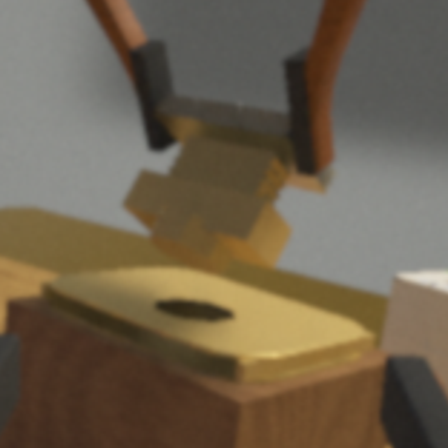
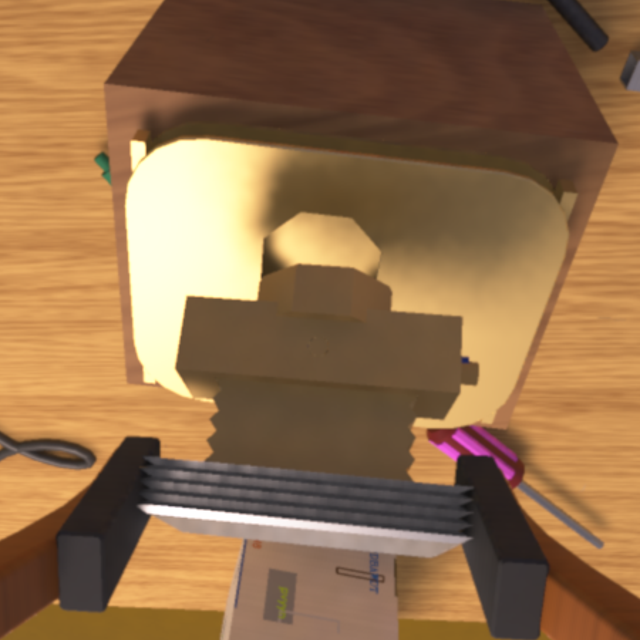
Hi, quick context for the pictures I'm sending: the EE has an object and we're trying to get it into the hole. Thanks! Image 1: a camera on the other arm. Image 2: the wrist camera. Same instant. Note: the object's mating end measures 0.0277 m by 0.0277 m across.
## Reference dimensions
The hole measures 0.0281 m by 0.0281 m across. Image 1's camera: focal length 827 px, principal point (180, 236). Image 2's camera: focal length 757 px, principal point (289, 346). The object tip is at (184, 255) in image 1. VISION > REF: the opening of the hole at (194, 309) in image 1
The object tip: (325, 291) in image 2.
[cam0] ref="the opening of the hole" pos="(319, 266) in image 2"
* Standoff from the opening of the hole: 19.4 mm
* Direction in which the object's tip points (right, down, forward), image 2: [0.10, -0.94, 0.32]
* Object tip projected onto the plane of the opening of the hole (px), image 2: (329, 243)
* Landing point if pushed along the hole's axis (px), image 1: (177, 310)
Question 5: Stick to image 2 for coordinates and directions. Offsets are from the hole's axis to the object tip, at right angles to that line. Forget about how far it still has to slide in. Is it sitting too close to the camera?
Yes
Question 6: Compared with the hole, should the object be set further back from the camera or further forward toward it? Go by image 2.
Further back
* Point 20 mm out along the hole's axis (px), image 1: (202, 254)
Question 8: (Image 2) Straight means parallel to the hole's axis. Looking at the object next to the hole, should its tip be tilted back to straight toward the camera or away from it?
Its tip should be tilted back away from the camera.
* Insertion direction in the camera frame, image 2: [0.09, -0.64, 0.76]
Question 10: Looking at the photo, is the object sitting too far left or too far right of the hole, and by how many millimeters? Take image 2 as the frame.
Too far right, 1.9 mm
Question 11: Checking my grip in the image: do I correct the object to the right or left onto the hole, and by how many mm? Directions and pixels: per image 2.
Left, 1.9 mm
